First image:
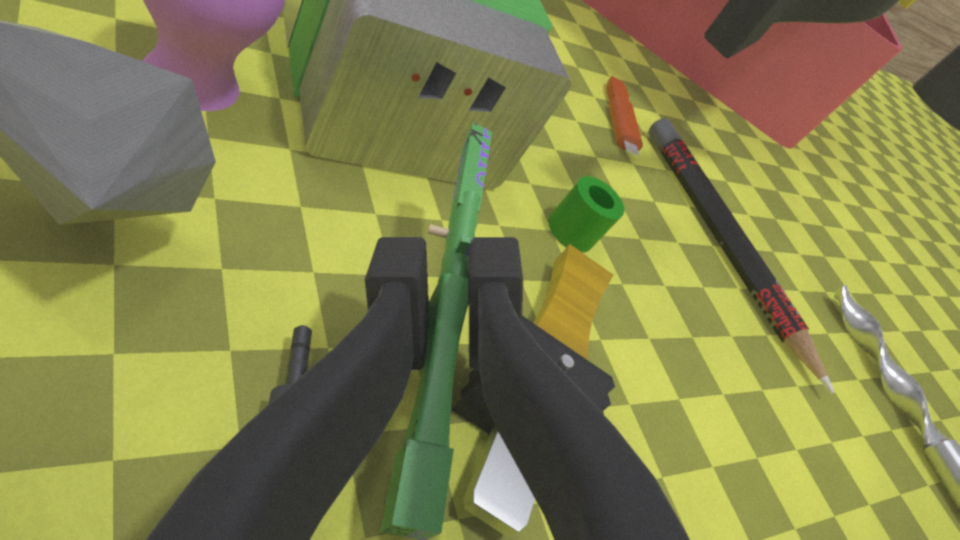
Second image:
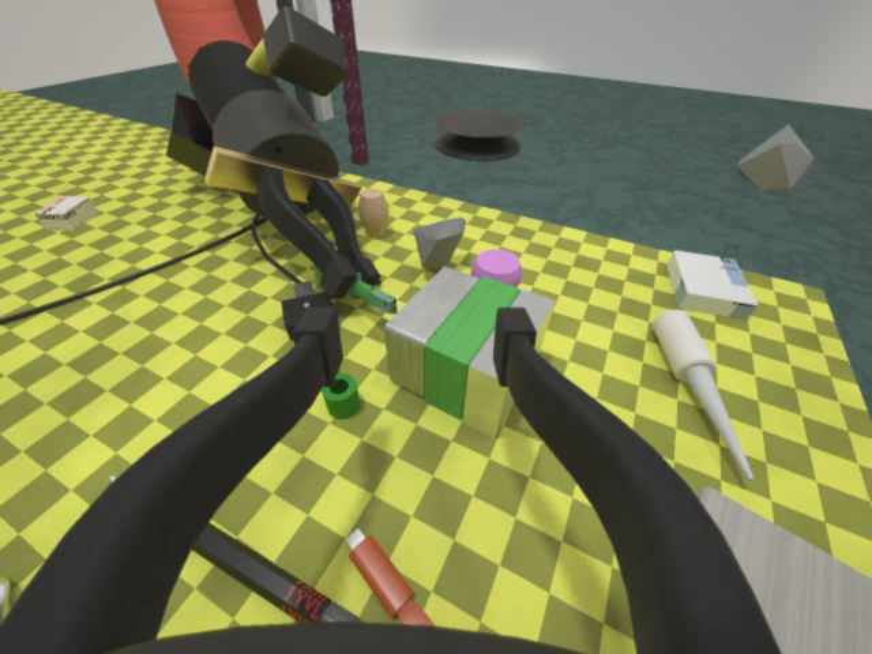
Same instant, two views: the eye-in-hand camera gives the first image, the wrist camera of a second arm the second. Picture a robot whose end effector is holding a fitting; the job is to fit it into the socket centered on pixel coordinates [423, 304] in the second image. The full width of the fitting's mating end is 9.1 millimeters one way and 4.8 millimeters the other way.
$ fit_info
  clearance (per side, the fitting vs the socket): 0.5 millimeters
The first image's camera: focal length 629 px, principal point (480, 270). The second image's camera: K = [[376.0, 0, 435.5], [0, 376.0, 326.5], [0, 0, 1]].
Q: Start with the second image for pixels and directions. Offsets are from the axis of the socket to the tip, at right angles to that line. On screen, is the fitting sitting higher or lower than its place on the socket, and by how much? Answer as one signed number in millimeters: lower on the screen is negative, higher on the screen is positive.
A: -7.5 mm

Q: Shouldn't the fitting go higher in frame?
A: Yes

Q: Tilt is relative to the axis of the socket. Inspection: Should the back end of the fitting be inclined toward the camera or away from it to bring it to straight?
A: The back end should be inclined 21.2° toward the camera.

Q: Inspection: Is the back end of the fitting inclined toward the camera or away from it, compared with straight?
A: The back end is inclined 21.2° away from the camera.

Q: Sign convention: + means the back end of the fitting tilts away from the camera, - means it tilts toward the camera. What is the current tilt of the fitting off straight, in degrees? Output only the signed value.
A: +21.2

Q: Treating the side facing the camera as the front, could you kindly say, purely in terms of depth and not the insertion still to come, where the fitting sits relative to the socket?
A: In front of it

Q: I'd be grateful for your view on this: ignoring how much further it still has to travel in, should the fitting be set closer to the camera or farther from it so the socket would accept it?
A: farther
